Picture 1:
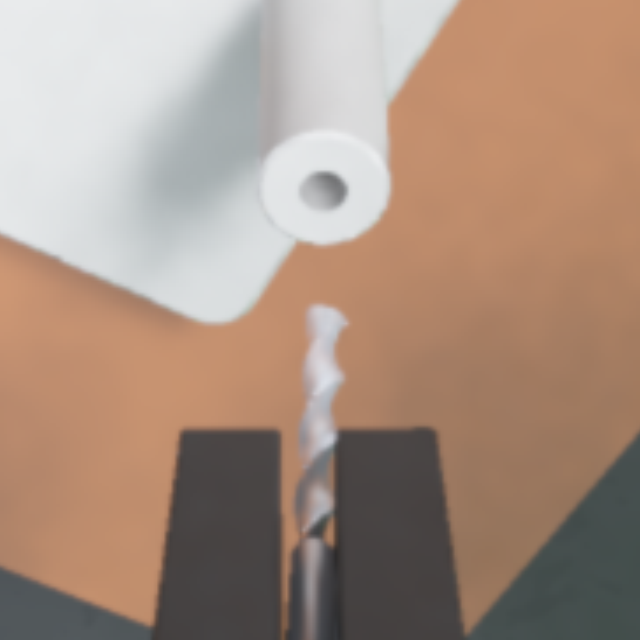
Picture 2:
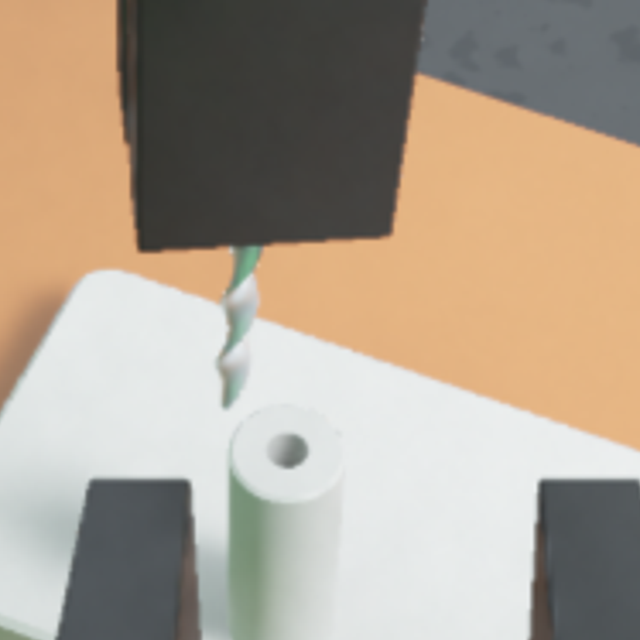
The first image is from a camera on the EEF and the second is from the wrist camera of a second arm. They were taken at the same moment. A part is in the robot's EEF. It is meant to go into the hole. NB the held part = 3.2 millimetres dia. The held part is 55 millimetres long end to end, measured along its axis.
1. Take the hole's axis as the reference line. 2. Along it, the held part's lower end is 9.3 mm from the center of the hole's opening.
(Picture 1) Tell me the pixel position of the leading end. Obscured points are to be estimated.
[326, 315]

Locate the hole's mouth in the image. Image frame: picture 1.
[323, 191]

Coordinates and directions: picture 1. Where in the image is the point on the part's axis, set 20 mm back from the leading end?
[318, 465]

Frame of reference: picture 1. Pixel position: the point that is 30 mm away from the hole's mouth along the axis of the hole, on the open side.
[325, 428]

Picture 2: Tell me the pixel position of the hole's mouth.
[287, 450]

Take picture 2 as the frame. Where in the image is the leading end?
[228, 396]

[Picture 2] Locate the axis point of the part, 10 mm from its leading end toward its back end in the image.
[236, 321]

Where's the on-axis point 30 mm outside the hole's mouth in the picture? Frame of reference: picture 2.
[295, 234]

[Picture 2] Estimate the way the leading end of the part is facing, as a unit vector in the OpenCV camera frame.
[-0.10, 0.52, 0.85]

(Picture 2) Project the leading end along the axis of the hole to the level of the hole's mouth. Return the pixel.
[228, 457]

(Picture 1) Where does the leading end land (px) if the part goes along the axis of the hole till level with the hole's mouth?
[325, 246]

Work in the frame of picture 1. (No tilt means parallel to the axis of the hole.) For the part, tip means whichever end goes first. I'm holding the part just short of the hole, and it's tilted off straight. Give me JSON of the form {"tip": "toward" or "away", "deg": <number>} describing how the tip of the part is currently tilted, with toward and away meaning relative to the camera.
{"tip": "away", "deg": 4}

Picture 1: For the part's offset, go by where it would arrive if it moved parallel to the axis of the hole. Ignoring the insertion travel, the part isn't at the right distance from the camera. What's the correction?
Bring it closer to the camera.

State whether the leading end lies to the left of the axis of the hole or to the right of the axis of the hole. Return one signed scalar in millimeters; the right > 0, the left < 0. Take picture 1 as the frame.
0.1

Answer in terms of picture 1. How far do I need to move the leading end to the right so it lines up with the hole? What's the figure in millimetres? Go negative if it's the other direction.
-0.1

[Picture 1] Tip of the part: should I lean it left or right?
Left.

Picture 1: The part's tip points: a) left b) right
b

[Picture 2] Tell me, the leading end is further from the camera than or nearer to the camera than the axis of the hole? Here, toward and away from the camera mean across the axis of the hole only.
Nearer

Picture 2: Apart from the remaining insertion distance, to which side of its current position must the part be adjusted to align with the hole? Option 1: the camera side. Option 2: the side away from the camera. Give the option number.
2
